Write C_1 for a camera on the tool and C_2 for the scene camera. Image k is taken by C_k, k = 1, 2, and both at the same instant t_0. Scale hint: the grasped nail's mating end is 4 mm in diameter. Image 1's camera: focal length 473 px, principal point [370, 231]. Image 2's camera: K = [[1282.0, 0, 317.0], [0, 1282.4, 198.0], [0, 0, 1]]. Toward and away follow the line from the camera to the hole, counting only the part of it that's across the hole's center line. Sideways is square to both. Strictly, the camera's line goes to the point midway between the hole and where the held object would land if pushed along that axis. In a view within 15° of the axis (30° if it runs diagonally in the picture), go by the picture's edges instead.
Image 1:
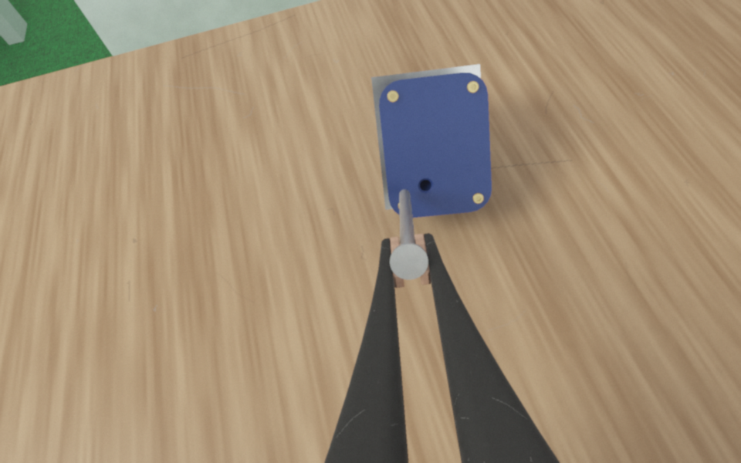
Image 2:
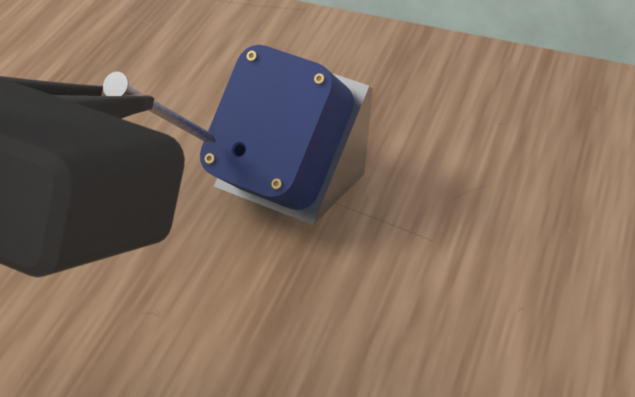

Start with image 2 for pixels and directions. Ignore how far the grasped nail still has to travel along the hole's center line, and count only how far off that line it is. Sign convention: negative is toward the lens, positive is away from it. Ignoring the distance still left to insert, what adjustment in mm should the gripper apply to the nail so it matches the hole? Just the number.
-8.3

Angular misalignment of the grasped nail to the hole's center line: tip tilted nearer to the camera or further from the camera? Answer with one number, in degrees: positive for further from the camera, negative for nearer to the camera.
-1.1
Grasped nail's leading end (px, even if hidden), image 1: [404, 191]
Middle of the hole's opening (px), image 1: [425, 185]
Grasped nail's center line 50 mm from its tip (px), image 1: [406, 229]
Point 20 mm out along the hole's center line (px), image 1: [430, 197]
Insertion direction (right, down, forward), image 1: [0.04, -0.30, 0.95]
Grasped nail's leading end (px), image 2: [215, 141]
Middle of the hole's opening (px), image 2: [238, 149]
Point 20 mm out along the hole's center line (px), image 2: [217, 137]
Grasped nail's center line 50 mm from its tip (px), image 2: [153, 106]
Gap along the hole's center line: 0.37 cm
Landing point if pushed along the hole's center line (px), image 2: [219, 143]
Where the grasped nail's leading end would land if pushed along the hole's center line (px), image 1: [404, 189]
